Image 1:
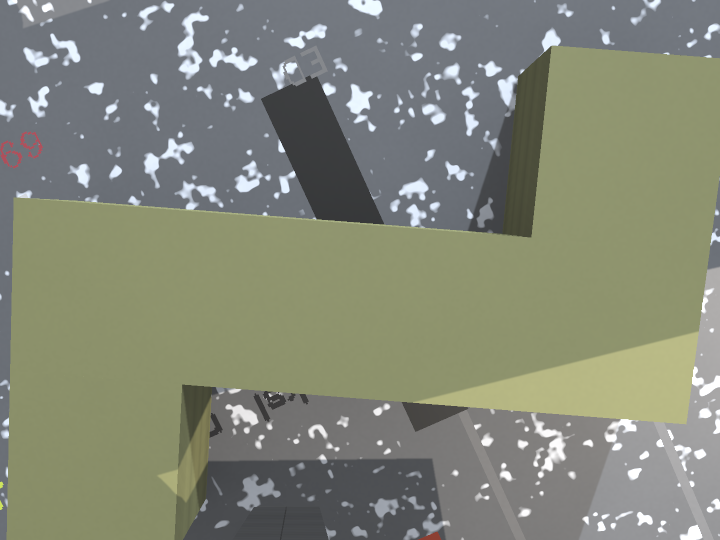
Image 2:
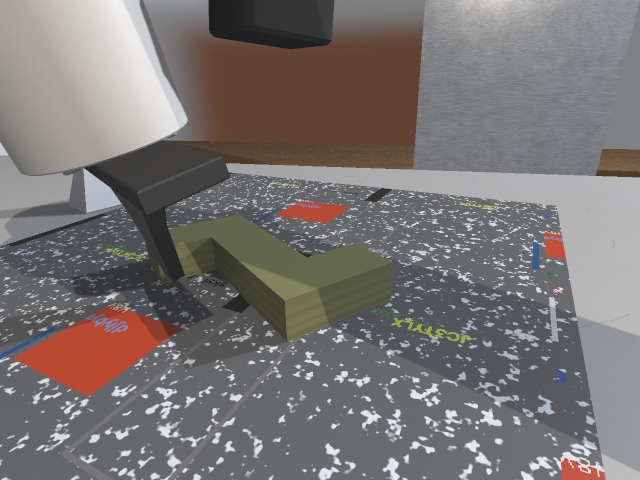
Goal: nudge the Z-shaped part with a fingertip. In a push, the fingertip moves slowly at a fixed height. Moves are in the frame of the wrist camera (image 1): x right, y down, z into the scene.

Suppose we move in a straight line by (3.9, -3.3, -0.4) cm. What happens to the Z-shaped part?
It slides, and turns counterclockwise by about 15° (seen from above).
